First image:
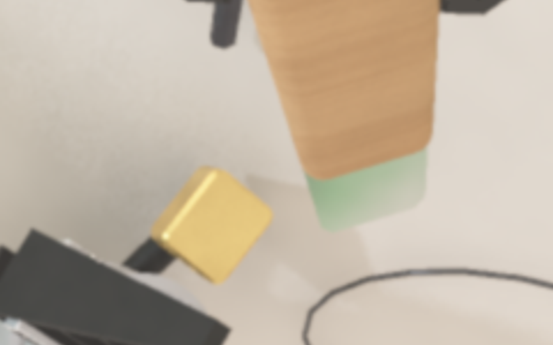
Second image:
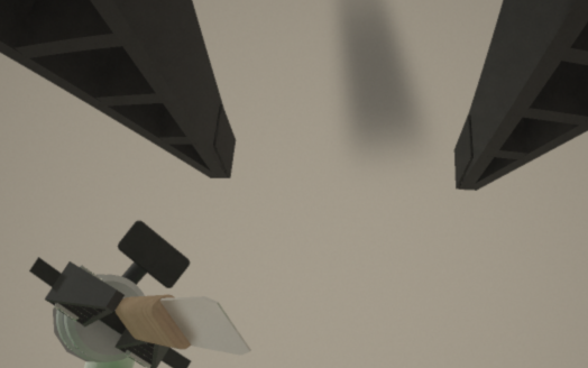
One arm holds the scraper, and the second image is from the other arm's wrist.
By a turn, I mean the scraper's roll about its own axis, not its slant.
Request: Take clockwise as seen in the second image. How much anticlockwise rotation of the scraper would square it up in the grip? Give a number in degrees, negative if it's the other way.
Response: +20
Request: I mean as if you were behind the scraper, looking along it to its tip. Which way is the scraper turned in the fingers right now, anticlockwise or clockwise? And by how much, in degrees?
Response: anticlockwise, 20 degrees
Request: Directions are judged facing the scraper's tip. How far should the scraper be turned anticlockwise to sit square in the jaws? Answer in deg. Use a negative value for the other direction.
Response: +20
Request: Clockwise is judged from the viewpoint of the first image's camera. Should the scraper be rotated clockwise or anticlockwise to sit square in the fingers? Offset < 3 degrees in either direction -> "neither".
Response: clockwise
